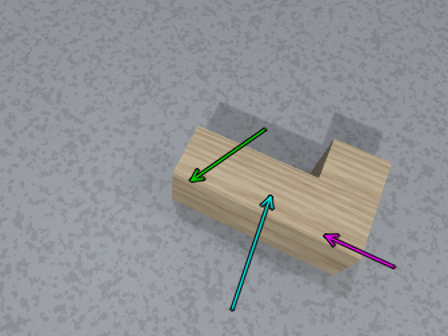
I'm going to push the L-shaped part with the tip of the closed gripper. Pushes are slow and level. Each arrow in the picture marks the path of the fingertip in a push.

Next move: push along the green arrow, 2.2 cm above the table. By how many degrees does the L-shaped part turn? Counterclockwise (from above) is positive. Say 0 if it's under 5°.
26
